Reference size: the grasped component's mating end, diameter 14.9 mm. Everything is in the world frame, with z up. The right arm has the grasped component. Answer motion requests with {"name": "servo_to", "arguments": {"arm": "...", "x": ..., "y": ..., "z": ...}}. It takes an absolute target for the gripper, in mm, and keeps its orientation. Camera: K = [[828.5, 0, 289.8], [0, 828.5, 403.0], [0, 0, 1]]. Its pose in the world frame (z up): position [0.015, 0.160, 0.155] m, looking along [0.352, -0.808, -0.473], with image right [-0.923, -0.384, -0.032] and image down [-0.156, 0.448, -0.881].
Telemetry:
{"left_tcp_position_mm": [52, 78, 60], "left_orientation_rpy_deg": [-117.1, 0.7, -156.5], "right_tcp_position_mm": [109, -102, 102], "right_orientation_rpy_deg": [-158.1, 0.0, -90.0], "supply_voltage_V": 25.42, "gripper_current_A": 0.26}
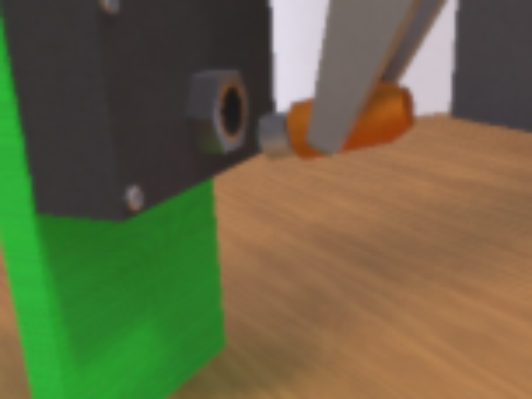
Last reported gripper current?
0.26 A
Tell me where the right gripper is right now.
[109, -102, 102]
